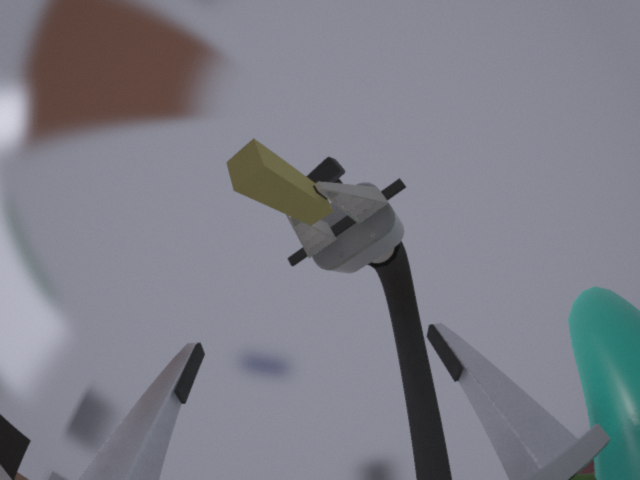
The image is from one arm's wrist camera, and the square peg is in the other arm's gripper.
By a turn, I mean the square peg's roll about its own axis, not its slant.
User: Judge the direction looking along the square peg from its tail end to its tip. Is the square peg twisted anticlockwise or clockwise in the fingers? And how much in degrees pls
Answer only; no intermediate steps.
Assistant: Anticlockwise, 4°

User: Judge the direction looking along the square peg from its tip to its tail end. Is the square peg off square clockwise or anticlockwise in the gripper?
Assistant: Clockwise
